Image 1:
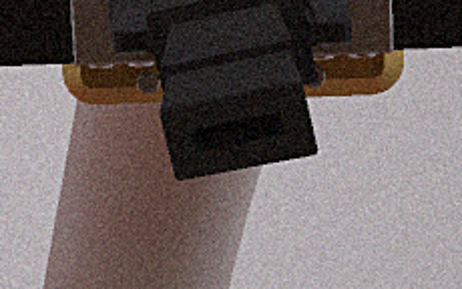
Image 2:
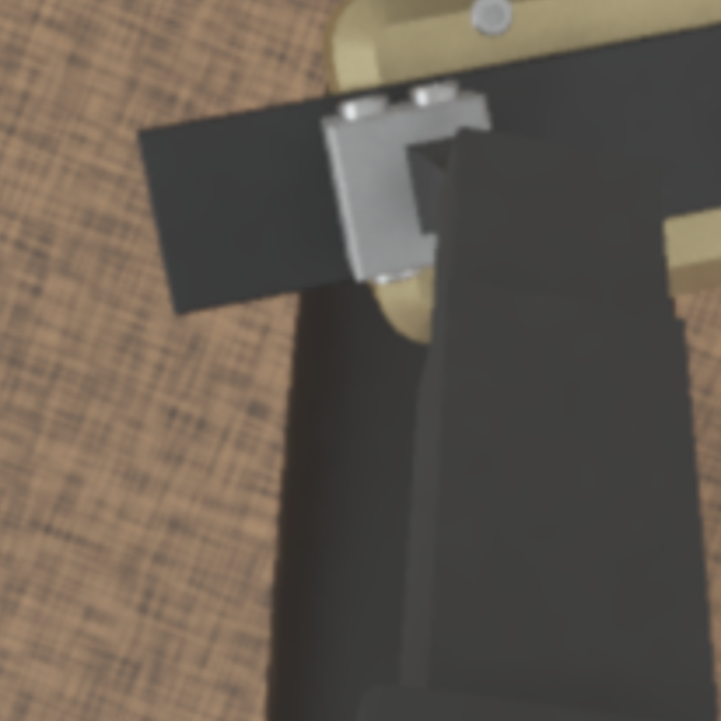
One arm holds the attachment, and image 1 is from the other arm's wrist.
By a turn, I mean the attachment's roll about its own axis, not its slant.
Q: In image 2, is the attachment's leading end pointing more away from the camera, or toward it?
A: away
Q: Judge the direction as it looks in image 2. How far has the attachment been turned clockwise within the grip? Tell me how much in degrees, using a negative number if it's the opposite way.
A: 10
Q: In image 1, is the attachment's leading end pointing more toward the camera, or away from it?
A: toward
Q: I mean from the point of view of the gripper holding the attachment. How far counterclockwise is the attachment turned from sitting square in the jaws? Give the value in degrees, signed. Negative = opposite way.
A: -10
